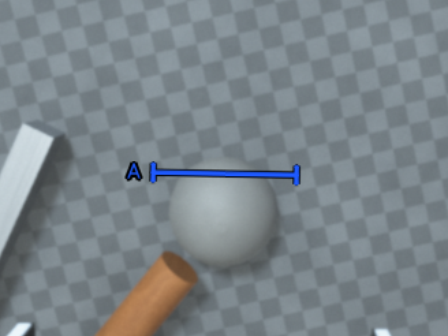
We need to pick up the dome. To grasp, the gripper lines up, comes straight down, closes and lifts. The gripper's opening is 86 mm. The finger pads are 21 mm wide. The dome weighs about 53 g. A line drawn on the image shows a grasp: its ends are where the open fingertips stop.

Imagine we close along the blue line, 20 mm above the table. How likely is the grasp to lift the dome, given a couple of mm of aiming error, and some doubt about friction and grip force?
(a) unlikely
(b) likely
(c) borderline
a
